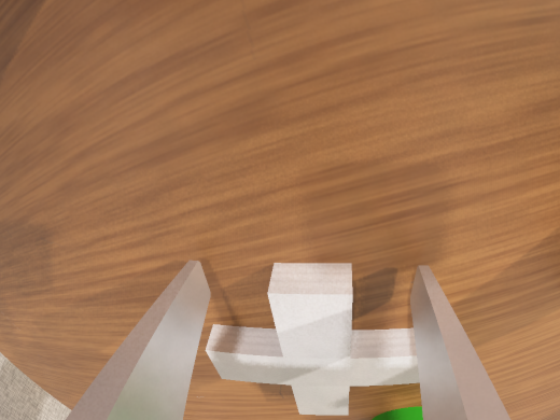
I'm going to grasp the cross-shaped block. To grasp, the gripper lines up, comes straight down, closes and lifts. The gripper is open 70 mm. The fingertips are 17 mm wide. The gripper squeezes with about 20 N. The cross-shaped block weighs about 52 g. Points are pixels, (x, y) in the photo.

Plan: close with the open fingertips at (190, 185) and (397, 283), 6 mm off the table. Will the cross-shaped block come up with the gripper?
No.
